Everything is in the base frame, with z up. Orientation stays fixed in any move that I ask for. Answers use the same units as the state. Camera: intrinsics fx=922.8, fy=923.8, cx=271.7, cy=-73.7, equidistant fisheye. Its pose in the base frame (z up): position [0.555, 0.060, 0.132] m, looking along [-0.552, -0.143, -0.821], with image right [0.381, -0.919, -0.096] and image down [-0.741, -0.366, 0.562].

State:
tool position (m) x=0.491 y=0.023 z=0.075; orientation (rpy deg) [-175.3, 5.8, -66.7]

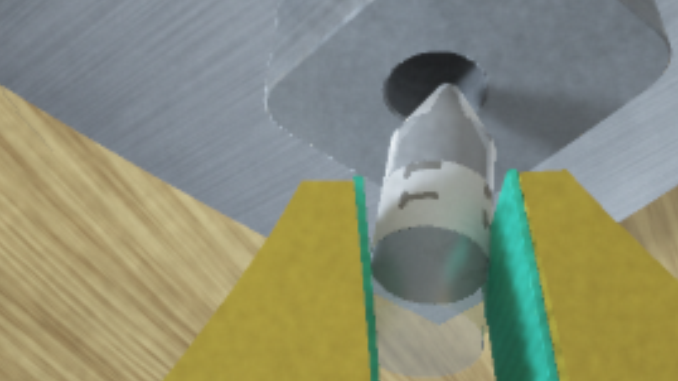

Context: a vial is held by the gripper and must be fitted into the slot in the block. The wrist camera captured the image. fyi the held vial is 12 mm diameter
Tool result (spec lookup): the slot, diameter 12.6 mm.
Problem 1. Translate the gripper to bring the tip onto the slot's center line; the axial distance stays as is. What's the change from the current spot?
x=-0.002 y=0.001 z=0.000

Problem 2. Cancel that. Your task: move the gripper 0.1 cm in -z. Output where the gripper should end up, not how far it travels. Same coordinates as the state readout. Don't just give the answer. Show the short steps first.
Now at x=0.491 y=0.023 z=0.075
Move by x=0.000 y=0.000 z=-0.001
x: 0.491 + 0.000 = 0.491
y: 0.023 + 0.000 = 0.023
z: 0.075 - 0.001 = 0.074
Answer: x=0.491 y=0.023 z=0.074
